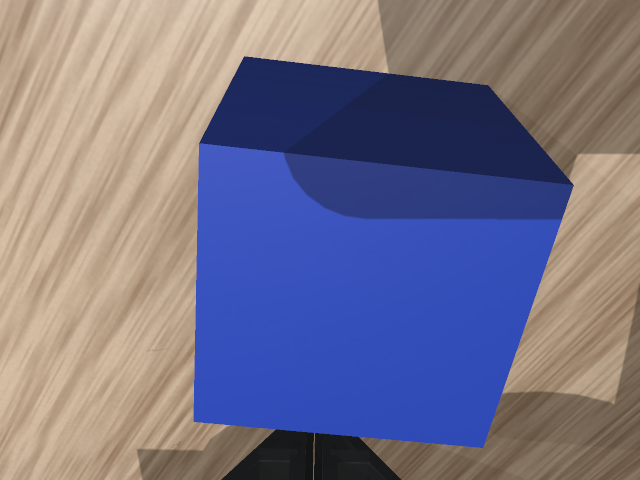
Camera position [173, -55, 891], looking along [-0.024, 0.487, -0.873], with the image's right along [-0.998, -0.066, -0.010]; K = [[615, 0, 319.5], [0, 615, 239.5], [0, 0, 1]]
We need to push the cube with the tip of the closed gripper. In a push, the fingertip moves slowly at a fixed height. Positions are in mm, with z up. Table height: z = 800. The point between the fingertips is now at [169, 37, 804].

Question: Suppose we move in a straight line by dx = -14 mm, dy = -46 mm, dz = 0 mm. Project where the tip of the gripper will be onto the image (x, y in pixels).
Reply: [419, 232]

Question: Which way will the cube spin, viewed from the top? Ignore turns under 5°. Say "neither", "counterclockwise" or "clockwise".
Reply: counterclockwise

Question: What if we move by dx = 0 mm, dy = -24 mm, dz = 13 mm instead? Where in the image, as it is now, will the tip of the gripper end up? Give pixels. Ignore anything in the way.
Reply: [322, 386]
